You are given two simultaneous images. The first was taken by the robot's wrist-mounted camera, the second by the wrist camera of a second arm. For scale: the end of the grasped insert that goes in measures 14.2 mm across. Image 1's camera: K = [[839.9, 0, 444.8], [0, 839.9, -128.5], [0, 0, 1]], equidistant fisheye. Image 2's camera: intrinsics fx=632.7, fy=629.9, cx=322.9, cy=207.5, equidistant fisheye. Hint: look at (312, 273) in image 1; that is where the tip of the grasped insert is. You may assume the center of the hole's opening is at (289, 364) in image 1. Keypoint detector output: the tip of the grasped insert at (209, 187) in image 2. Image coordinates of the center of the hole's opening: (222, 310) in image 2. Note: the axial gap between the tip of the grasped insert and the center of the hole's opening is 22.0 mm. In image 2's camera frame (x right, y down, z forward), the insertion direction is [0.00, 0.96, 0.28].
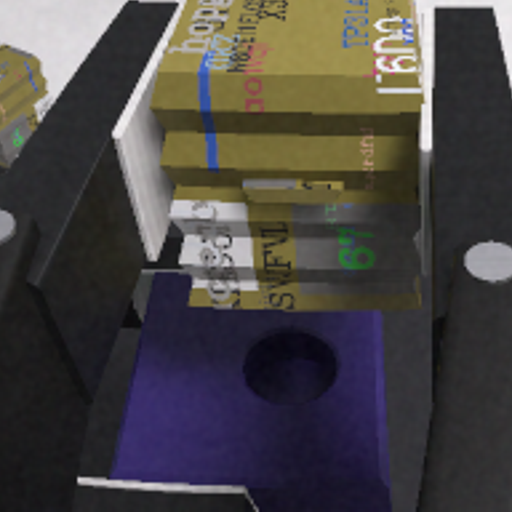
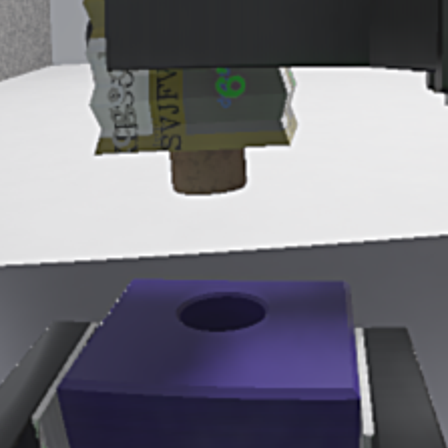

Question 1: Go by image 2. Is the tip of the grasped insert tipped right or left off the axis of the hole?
right

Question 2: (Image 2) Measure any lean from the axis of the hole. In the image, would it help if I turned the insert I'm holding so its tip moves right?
No

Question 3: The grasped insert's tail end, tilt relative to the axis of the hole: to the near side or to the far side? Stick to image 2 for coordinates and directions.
far side

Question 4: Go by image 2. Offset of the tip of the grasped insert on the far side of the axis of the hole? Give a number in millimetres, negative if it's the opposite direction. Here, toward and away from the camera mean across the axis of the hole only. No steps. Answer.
6.3

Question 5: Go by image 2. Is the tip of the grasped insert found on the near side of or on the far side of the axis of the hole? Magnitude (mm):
6.3 mm to the far side
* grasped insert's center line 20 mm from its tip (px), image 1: (304, 176)
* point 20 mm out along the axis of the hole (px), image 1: (274, 291)
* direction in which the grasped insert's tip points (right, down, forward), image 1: [-0.04, 0.95, 0.32]
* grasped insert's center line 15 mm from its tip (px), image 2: (204, 106)
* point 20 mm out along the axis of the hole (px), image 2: (216, 207)
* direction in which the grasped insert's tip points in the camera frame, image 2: [0.03, 0.97, 0.24]
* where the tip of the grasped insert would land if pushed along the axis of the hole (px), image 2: (216, 297)
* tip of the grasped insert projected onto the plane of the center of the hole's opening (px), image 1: (324, 354)

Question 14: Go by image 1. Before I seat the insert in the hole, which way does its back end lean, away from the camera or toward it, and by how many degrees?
Away from the camera, by 2 degrees.

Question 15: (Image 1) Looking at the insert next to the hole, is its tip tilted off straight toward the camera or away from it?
Its tip is tilted off toward the camera.

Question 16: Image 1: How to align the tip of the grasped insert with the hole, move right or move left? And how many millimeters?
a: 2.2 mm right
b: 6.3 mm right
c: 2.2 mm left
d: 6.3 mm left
d

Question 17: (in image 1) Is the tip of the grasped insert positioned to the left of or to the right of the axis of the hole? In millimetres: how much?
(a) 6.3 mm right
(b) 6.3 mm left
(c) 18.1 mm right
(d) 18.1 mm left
a
